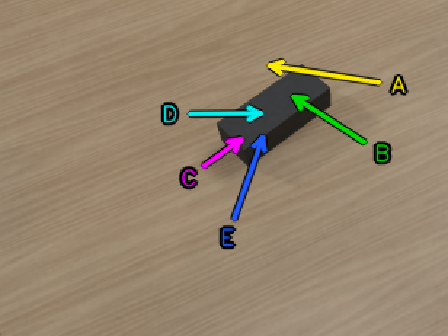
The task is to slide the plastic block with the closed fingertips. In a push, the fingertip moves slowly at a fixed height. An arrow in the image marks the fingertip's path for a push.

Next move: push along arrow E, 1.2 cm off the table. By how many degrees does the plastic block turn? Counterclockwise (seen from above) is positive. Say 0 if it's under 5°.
-15
